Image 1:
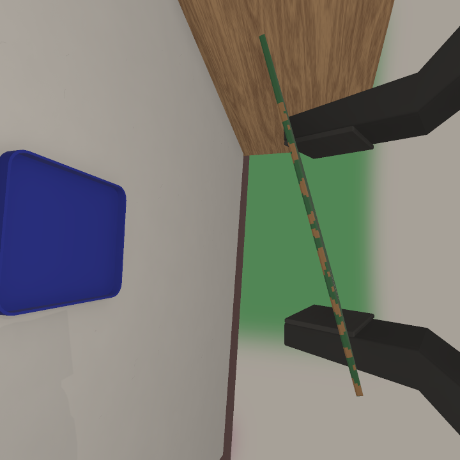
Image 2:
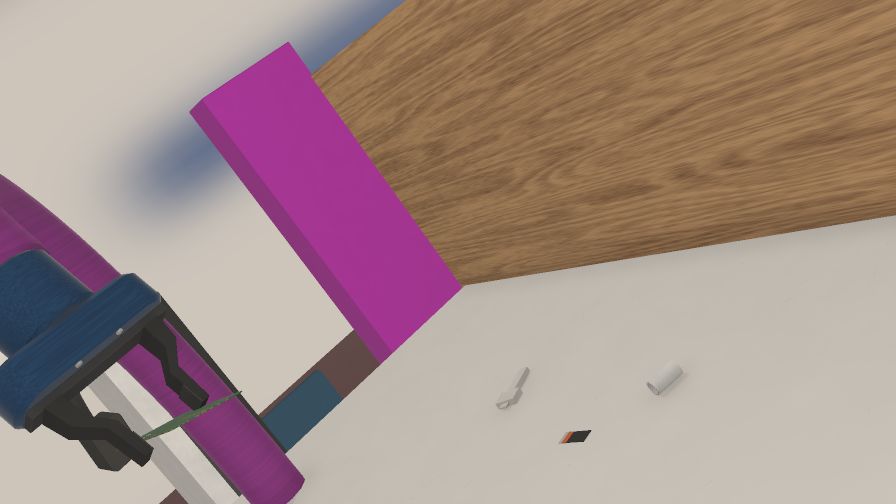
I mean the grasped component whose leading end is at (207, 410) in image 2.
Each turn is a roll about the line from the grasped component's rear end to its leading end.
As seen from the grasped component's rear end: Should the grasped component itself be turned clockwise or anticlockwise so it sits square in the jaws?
Clockwise
